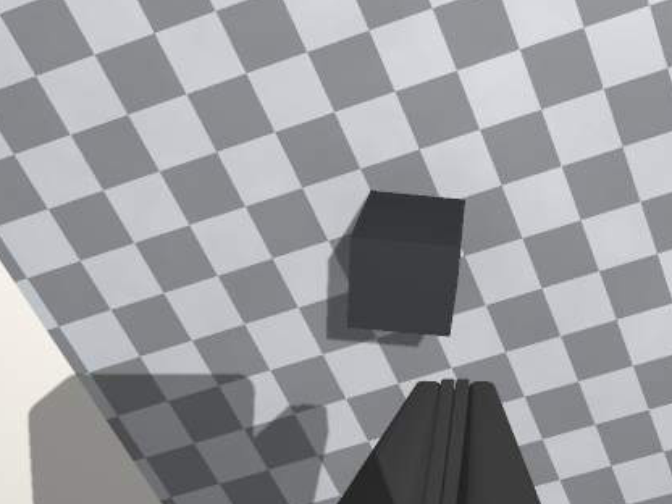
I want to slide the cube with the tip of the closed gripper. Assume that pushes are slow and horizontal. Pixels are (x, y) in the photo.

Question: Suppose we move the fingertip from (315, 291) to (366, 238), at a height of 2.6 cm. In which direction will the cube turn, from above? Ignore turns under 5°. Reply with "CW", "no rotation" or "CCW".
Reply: CW
